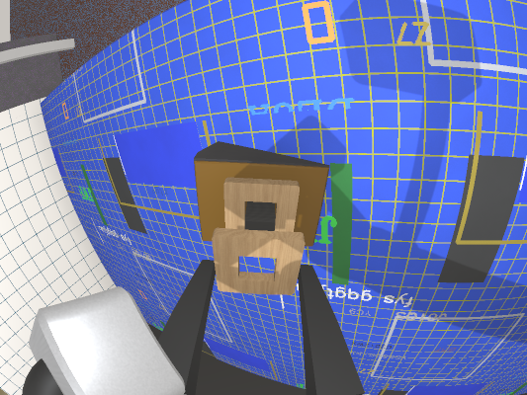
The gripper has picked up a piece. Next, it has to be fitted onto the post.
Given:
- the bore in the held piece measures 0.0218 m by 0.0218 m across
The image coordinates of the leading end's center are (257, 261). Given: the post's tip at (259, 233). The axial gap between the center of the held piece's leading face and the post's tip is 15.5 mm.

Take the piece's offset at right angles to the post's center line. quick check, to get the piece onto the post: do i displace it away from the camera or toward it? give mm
toward the camera, 9.2 mm

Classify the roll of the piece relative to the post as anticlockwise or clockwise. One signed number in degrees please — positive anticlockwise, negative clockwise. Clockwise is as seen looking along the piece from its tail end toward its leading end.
0
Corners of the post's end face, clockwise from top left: (244, 221), (275, 222), (273, 244), (244, 243)
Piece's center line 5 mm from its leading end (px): (257, 267)
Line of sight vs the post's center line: 41 degrees
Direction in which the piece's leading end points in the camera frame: [0.02, -0.47, 0.88]
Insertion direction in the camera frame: [0.02, -0.47, 0.89]
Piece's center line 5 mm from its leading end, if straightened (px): (257, 267)
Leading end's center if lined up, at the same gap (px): (258, 250)
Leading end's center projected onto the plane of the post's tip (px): (258, 243)
